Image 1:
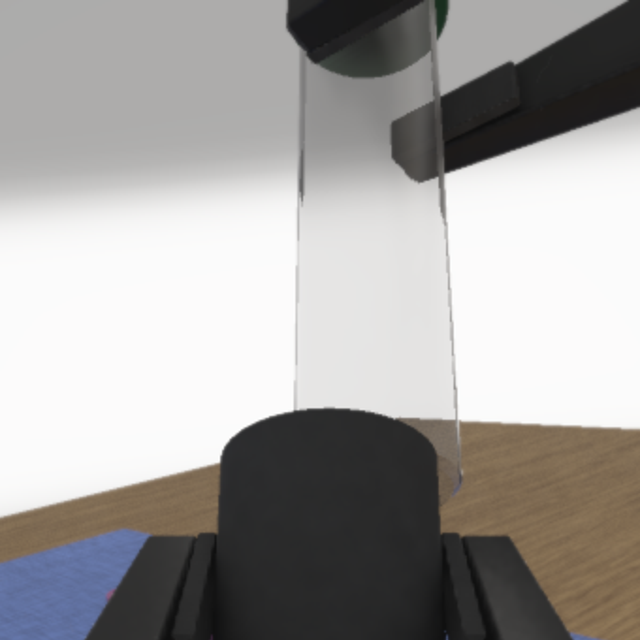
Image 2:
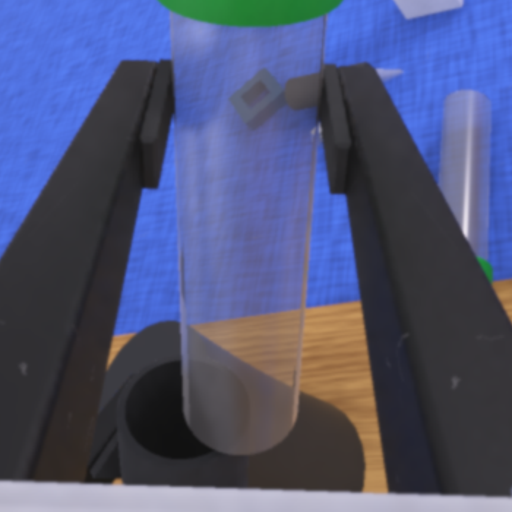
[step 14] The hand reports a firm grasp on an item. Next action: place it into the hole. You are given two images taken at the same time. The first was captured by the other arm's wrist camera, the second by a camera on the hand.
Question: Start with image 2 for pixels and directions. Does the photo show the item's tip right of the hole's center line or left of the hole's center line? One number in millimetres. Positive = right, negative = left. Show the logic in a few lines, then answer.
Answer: Tip at (240, 406), hole at (183, 406)
Gap along the axis ≈ 0.4 mm
Pushed straight in, it lands at (240, 408)
Its miss has a component of 56.9 px right
Scale that way ≈ 5.11 px/mm
Offset = 56.9 / 5.11 = 11.1 mm
=> +11.1
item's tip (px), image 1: (377, 491)
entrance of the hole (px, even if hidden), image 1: (328, 461)
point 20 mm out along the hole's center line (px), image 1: (328, 324)
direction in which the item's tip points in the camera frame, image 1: [0.00, 0.92, -0.38]
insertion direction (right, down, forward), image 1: [0.00, 0.92, -0.39]
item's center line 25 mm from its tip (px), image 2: (242, 313)
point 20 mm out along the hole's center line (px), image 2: (181, 333)
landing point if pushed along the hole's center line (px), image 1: (377, 493)
